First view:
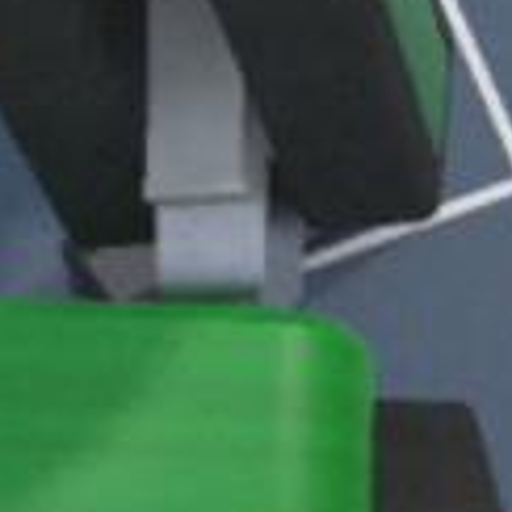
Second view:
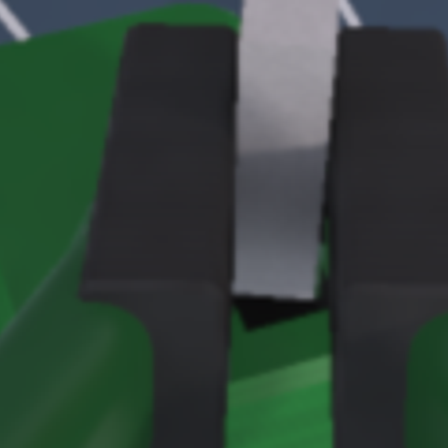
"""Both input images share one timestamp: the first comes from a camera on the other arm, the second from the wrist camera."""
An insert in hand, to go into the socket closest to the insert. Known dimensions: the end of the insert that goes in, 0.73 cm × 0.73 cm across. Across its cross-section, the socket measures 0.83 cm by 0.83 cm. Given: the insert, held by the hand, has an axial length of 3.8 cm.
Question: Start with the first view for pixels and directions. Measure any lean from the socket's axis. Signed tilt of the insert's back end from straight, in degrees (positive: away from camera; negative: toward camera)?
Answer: -7°

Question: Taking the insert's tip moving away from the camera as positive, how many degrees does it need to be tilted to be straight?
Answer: -7°
